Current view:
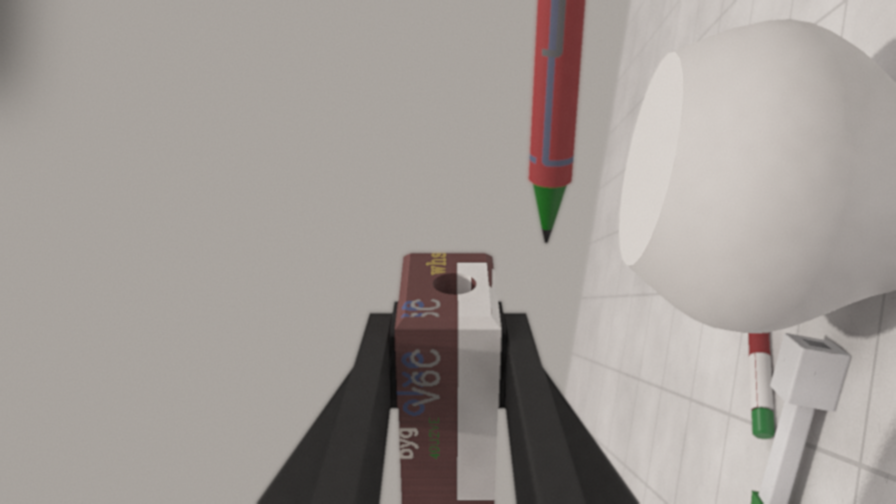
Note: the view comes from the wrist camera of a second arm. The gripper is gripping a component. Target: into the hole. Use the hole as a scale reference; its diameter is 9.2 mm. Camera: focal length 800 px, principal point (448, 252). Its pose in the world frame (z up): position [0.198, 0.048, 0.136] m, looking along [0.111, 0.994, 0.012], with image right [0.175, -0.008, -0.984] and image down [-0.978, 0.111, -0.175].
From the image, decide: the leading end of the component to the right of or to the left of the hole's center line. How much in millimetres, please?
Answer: right, 18.4 mm
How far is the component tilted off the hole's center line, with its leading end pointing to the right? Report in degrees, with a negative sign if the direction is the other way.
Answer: 0
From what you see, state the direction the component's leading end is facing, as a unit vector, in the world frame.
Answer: [-0.83, 0.54, -0.15]
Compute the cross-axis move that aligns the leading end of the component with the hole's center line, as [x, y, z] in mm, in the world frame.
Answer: [-2.7, 1.0, 18.1]
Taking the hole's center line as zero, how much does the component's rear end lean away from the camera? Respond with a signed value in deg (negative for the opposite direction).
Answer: 1
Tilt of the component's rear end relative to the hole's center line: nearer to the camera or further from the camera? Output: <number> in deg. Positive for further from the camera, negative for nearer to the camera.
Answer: 1
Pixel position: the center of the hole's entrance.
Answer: (454, 283)
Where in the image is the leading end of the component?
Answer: (546, 242)
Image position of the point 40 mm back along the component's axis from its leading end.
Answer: (558, 40)
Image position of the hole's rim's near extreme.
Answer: (453, 294)
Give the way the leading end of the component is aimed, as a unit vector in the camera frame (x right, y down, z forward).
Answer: [0.00, 0.90, 0.44]
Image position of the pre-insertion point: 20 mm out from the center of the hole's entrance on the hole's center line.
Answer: (454, 194)
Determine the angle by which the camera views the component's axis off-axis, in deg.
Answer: 65 degrees
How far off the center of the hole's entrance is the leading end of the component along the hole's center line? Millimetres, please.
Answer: 9.9 mm
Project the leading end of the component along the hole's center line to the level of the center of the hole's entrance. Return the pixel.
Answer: (543, 285)
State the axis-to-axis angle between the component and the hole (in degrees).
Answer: 1 degree
